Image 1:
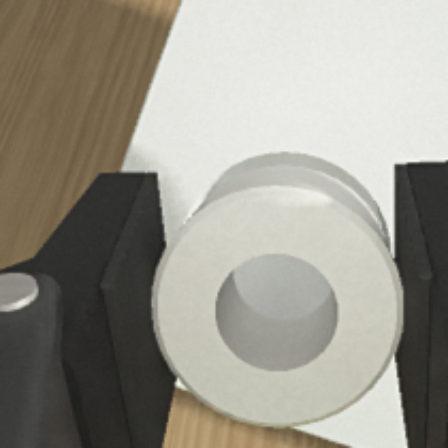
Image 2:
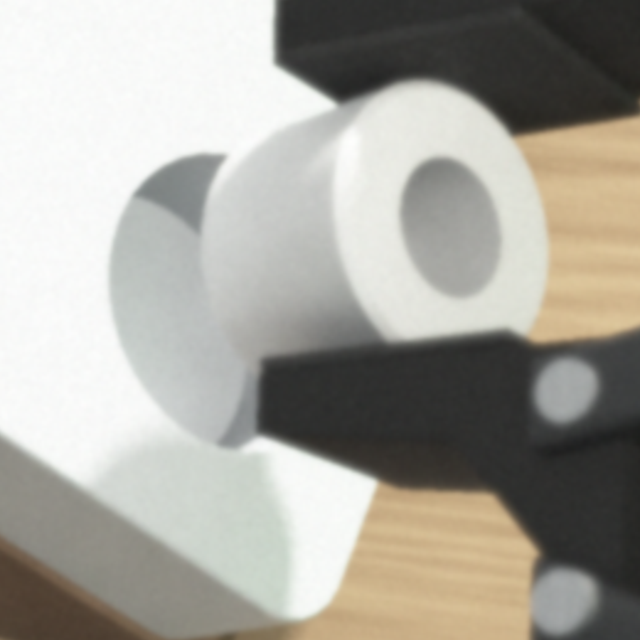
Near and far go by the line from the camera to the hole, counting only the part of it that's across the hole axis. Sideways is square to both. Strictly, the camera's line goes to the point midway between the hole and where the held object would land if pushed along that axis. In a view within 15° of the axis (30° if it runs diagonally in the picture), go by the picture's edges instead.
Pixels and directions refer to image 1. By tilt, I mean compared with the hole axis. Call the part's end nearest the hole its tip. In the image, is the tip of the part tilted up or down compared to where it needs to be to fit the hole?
up

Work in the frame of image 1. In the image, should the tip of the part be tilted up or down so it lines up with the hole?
down

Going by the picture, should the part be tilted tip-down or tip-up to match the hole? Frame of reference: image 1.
tip-down

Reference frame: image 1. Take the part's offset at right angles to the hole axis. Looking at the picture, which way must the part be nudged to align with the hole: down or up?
Down
